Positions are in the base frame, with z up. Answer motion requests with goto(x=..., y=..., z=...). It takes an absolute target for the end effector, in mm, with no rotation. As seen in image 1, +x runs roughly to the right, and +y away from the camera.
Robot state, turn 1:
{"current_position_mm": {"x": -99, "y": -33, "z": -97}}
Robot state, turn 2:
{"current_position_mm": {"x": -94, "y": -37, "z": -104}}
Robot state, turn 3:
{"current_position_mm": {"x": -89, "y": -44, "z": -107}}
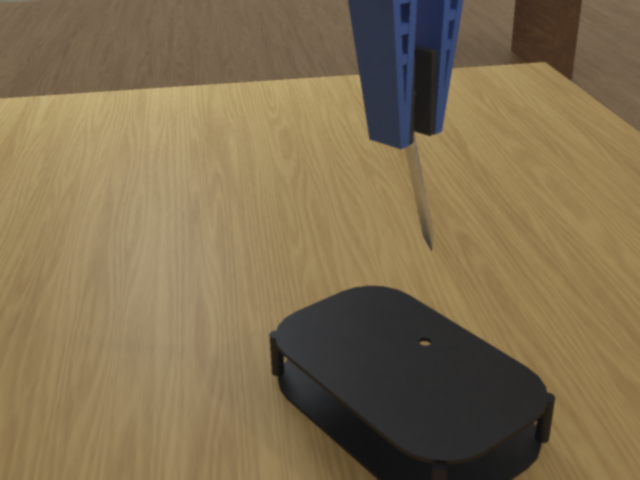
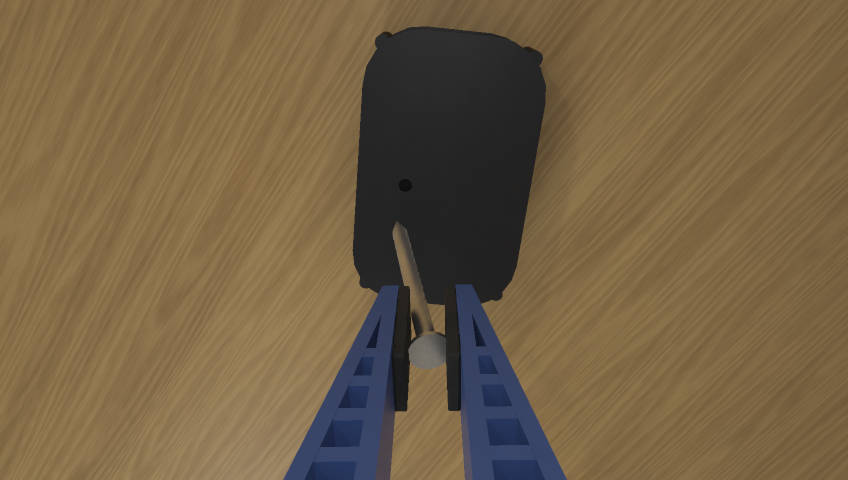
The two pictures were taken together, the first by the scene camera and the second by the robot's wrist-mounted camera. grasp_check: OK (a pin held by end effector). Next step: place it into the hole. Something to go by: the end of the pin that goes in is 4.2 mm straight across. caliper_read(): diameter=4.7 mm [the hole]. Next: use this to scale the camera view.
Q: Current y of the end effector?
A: -44 mm

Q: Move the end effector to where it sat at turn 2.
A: goto(x=-94, y=-37, z=-104)

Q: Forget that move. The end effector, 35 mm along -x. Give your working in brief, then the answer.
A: Now at {"x": -89, "y": -44, "z": -107}
Move by {"x": -35, "y": 0, "z": 0}
x: -89 - 35 = -124
y: -44 + 0 = -44
z: -107 + 0 = -107
Answer: goto(x=-124, y=-44, z=-107)
